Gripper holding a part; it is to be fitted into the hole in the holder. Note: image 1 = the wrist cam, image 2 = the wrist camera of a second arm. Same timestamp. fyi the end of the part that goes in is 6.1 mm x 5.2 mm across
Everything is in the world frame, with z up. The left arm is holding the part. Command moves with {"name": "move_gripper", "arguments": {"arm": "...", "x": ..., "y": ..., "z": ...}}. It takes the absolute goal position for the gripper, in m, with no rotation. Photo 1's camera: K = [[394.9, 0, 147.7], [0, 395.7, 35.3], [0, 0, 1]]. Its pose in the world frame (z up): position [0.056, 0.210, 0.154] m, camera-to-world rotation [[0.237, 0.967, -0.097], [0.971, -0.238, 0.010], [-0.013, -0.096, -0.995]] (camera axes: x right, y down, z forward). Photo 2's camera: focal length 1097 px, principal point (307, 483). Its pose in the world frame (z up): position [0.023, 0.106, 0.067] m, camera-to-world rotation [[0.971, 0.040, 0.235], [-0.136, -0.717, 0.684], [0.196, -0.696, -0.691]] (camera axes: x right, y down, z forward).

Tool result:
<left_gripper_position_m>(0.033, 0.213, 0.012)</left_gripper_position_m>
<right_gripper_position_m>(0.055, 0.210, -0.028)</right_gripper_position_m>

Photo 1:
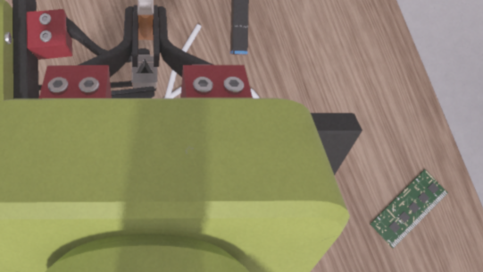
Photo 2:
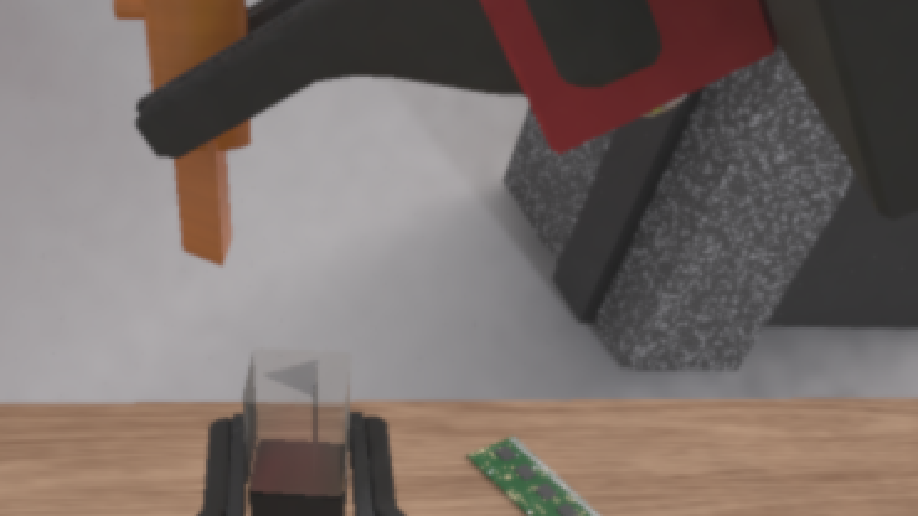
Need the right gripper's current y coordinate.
0.210
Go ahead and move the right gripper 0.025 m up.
{"name": "move_gripper", "arguments": {"arm": "right", "x": 0.055, "y": 0.210, "z": -0.003}}
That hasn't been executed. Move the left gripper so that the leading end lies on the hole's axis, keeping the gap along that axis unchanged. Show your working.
Now at (0.033, 0.213, 0.012)
Move by (0.009, -0.003, 0.002)
x: 0.033 + 0.009 = 0.042
y: 0.213 - 0.003 = 0.210
z: 0.012 + 0.002 = 0.014
Answer: {"name": "move_gripper", "arguments": {"arm": "left", "x": 0.042, "y": 0.210, "z": 0.014}}
